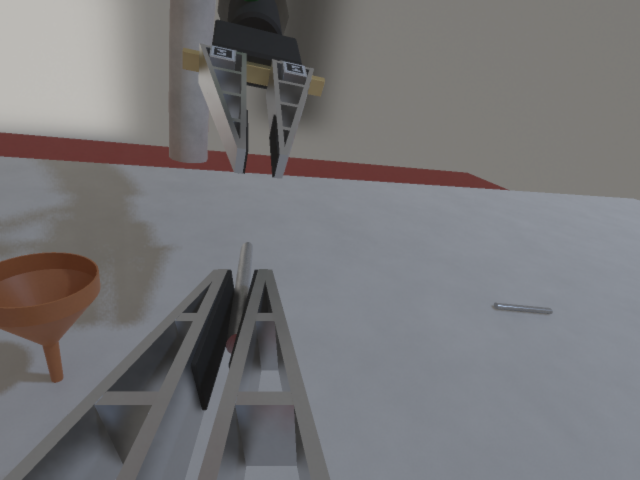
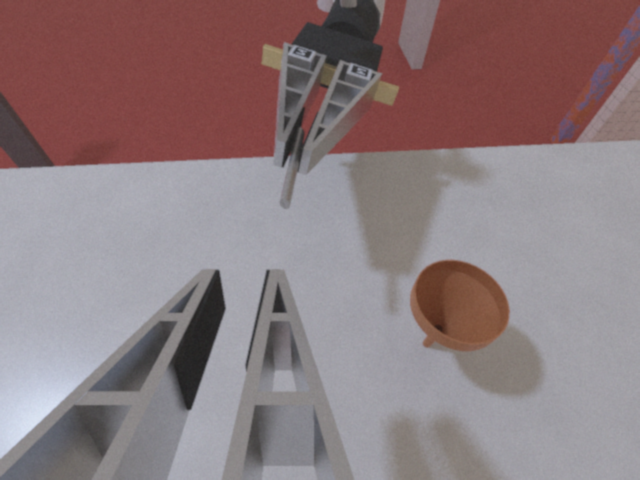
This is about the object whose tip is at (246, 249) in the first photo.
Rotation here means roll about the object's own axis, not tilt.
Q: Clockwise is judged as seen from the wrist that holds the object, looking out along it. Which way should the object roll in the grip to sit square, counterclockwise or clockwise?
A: Counterclockwise

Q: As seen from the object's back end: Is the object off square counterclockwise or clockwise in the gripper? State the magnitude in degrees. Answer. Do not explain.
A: Clockwise, 21 deg

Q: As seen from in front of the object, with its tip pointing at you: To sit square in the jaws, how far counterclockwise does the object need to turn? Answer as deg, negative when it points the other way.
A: -21

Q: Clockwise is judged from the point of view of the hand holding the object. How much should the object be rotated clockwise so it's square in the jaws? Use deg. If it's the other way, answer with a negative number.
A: -21
